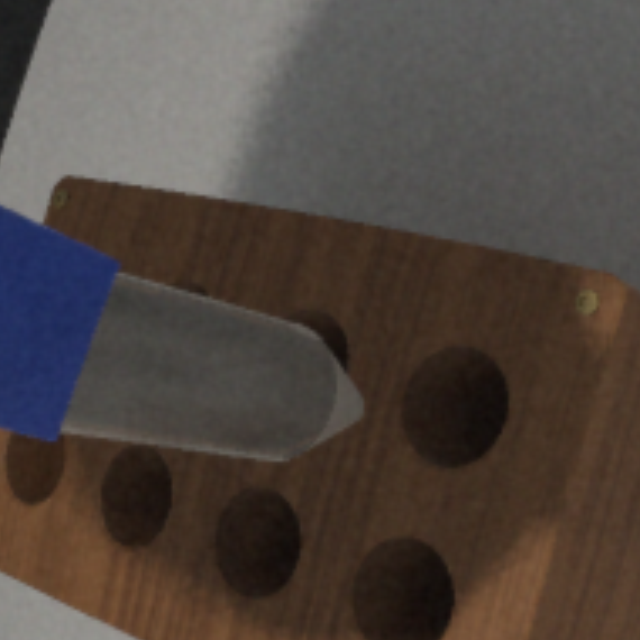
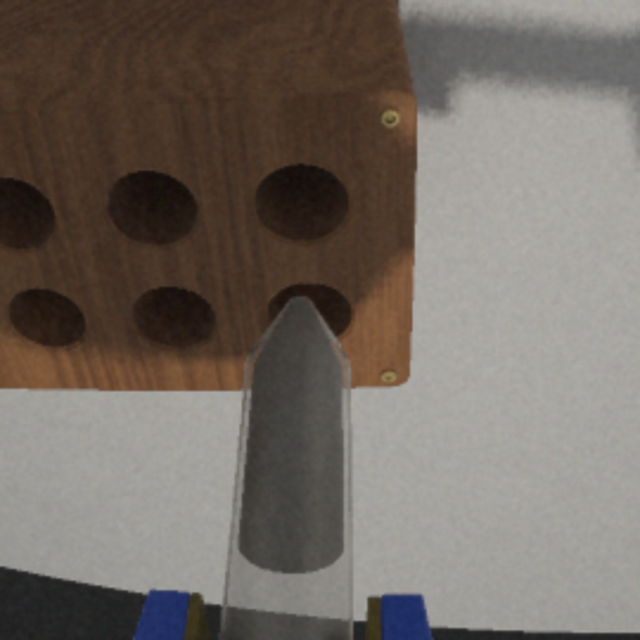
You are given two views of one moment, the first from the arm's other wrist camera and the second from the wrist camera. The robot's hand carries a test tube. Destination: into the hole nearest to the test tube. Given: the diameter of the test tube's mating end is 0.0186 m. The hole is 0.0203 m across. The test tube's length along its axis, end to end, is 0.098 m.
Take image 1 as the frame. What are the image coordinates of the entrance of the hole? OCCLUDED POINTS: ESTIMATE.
[451, 405]
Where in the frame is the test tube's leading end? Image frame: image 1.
[351, 407]
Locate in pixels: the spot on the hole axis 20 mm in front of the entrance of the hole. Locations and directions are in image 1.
[383, 388]
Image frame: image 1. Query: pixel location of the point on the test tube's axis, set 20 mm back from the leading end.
[265, 388]
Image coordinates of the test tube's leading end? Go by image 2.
[300, 305]
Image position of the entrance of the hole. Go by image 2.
[301, 205]
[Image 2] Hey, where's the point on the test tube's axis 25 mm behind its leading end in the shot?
[296, 403]
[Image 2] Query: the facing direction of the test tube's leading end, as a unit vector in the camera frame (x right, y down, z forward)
[0.05, -0.59, 0.80]
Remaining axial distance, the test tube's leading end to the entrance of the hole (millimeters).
27 mm
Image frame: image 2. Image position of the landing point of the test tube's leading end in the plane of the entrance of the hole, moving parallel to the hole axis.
[302, 220]
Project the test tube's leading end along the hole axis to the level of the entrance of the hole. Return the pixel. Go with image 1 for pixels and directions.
[445, 428]
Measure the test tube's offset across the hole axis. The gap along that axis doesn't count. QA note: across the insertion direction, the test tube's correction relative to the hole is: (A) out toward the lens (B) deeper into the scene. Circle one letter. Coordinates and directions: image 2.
A
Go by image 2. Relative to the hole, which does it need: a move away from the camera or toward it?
toward
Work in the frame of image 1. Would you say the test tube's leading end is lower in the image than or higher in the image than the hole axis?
Lower
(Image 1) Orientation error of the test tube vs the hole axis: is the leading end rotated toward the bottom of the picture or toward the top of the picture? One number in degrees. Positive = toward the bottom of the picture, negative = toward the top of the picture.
0
